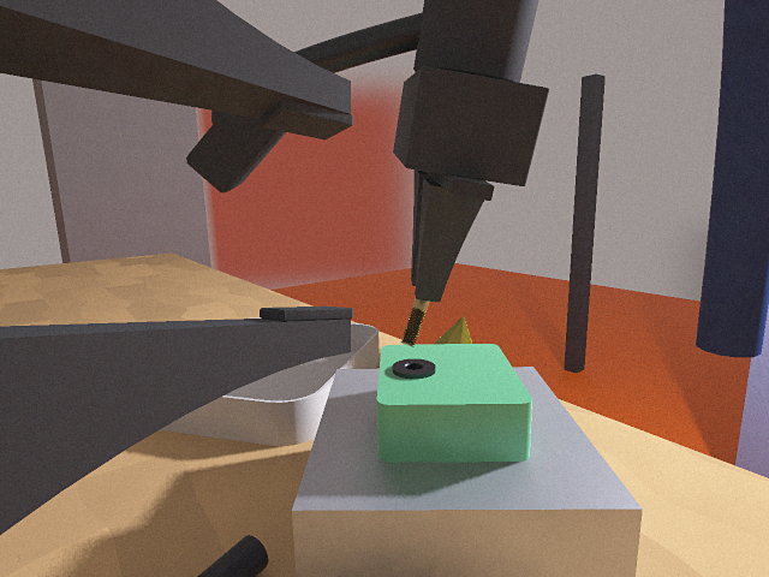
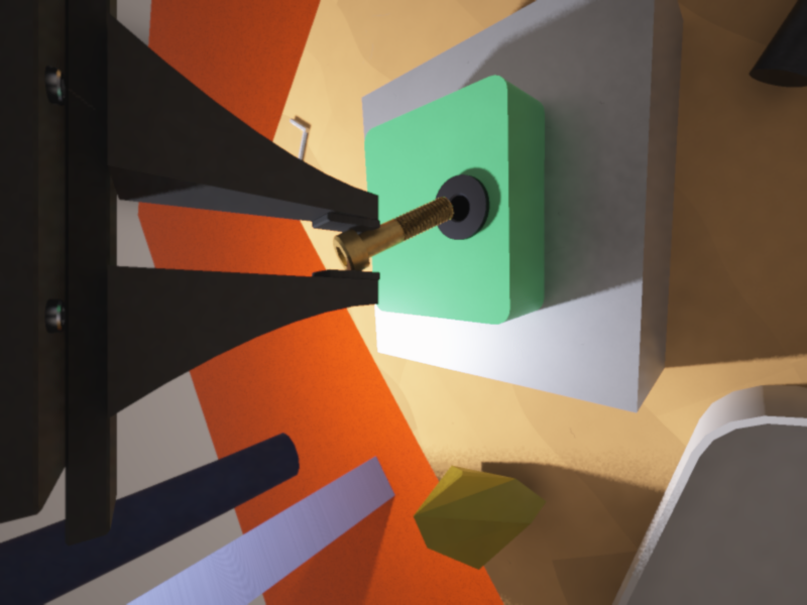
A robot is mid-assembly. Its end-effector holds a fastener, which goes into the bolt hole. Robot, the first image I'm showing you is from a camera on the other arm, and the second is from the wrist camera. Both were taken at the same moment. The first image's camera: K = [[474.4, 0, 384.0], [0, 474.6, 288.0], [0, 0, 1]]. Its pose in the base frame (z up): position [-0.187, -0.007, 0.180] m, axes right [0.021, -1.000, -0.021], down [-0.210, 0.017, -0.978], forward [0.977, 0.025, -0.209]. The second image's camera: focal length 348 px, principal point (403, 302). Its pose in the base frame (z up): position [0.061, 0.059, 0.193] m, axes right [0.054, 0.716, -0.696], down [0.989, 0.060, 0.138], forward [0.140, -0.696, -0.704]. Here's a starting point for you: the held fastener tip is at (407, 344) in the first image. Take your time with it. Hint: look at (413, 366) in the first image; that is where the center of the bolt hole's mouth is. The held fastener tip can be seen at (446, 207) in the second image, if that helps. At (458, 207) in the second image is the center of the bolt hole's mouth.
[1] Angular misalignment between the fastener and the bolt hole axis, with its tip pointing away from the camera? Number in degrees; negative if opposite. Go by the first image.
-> -23

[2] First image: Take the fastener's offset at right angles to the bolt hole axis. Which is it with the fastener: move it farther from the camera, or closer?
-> Move it closer to the camera, 0.9 mm.

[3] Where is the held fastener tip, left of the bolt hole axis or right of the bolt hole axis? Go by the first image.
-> Left

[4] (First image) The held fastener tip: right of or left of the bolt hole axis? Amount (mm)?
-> Left, 3.4 mm

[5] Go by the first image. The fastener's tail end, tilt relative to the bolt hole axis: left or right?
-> Right

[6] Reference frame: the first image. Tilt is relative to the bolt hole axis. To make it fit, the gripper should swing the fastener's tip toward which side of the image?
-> Right
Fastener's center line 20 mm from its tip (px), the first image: (419, 308)
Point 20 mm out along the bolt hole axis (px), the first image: (413, 329)
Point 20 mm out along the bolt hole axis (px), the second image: (420, 204)
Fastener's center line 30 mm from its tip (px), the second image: (366, 244)
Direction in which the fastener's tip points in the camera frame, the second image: [0.83, -0.46, 0.32]
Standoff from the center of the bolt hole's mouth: 11.4 mm
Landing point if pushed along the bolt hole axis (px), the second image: (466, 209)
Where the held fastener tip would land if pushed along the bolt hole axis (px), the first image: (407, 365)

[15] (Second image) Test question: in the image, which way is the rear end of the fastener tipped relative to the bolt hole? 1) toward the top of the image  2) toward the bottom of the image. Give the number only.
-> 2

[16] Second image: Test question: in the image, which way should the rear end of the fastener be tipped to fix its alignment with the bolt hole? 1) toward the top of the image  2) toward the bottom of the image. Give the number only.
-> 1
